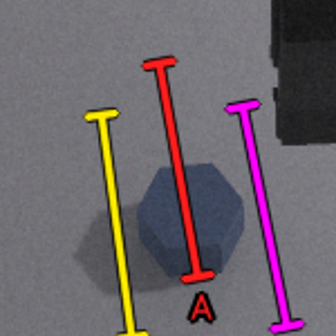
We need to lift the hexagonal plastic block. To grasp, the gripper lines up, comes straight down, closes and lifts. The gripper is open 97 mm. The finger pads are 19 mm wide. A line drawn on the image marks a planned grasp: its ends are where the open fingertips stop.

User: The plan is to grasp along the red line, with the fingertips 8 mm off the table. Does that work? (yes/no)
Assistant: yes
